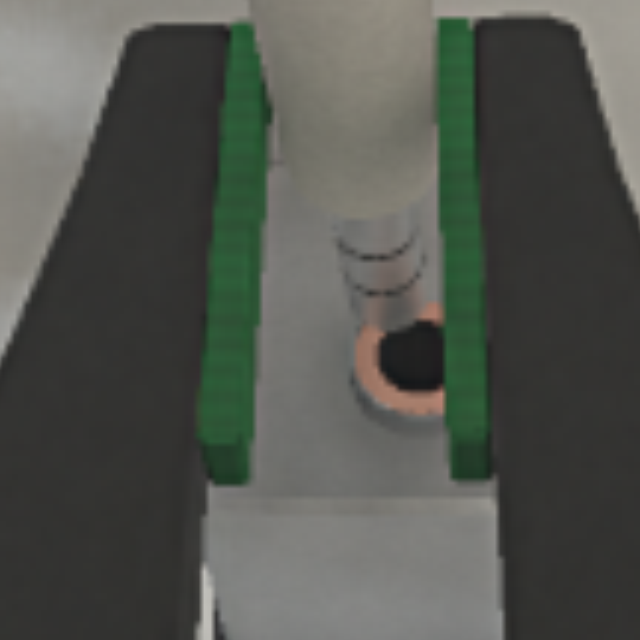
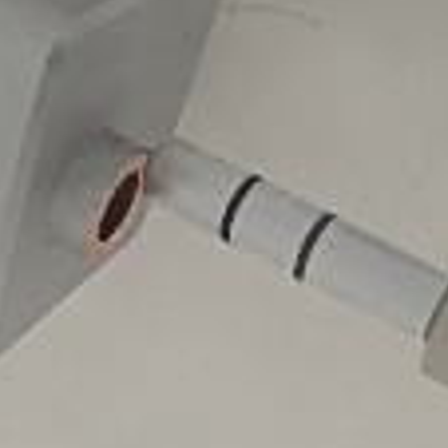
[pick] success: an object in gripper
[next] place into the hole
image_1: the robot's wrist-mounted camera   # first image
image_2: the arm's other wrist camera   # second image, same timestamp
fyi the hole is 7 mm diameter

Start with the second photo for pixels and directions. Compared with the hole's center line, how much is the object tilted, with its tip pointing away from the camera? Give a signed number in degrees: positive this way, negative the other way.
+7
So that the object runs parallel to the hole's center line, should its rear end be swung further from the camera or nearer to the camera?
further
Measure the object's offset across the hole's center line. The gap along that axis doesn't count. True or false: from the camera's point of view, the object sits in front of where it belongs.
False
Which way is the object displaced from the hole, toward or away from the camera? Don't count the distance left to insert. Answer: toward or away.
away
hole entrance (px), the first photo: [419, 356]
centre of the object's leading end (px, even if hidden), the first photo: [388, 299]
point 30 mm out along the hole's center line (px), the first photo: [425, 174]
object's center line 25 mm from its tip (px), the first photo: [367, 176]
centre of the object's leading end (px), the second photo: [155, 165]
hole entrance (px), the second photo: [118, 206]
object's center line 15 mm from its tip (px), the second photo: [298, 237]
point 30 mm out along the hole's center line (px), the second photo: [423, 364]
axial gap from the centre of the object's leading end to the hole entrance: 0.4 mm
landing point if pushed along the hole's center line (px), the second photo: [152, 163]
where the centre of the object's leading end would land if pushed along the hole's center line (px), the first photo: [388, 301]
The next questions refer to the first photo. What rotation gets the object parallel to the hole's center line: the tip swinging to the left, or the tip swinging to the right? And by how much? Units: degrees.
3° left
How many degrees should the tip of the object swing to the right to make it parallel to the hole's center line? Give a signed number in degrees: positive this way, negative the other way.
-3
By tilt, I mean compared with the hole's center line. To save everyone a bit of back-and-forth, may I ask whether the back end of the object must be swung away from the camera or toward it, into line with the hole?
Away
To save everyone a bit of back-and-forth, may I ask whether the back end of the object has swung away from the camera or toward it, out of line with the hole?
Toward
